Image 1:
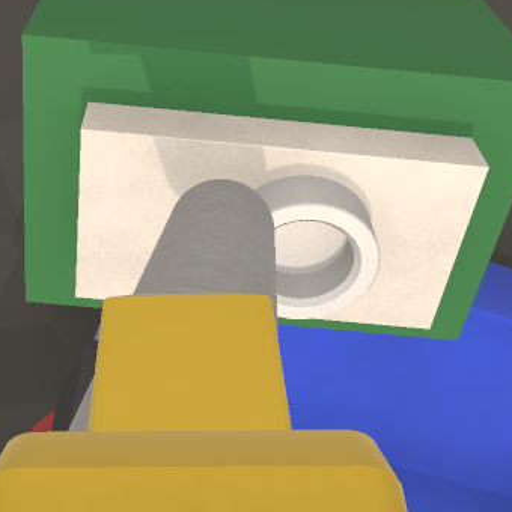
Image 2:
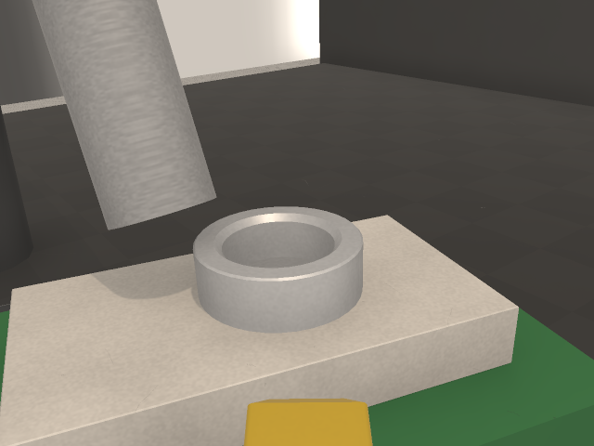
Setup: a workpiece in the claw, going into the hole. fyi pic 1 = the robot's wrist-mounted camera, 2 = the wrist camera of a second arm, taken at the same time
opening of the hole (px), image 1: (304, 265)
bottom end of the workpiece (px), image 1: (221, 230)
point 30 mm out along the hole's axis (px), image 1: (322, 366)
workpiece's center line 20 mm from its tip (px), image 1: (214, 260)
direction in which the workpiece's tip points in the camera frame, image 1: [0.13, -0.18, 0.97]
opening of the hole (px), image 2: (277, 237)
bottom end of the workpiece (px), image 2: (163, 213)
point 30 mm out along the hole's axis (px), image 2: (269, 85)
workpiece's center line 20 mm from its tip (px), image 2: (132, 116)
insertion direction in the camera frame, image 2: [0.04, 0.91, 0.41]
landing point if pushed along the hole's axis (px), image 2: (166, 235)
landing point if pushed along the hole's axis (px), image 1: (220, 216)
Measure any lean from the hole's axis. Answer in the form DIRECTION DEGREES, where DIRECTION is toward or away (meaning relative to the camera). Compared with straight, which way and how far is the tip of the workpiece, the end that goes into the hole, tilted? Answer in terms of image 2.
toward 18
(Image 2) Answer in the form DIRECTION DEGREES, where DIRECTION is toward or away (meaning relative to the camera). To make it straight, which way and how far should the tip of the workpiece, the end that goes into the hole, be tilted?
away 18
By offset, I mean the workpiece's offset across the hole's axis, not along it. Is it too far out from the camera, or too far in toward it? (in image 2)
Too far out from the camera, 6.5 mm.
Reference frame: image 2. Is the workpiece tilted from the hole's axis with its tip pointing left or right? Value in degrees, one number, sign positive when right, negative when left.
+11
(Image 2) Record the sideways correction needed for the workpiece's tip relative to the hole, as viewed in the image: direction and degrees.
Left, 11°
